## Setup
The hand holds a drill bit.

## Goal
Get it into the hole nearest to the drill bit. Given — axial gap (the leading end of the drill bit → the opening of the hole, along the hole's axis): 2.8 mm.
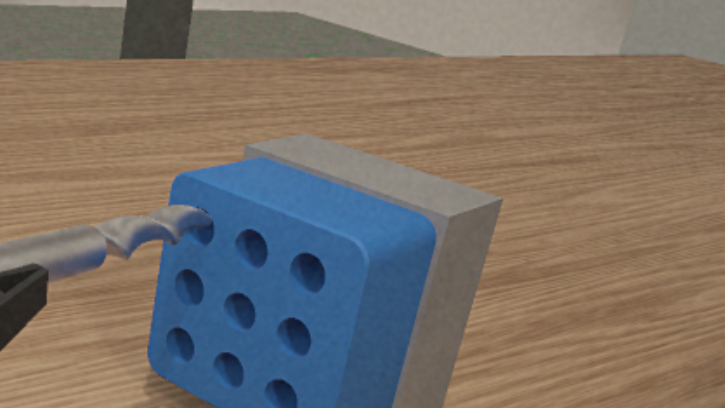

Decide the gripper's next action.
Tilt the drill bit's rear end 16° to the far side, pivoting on its leading end. Shift the drill bit 2 mm toward the bottom of the picture and 2 mm to the far side. Then guide it straight in.

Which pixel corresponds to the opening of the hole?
(198, 227)

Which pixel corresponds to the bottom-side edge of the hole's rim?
(203, 246)

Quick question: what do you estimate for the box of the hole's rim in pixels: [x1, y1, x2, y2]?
[184, 207, 214, 246]

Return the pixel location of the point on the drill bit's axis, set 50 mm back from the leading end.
(105, 242)

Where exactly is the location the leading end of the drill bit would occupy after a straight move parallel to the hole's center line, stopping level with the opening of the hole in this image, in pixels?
(201, 217)

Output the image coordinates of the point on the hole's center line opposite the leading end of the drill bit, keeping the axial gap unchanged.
(192, 229)

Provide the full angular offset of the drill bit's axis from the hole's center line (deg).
16°

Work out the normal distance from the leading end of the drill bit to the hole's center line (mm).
3 mm
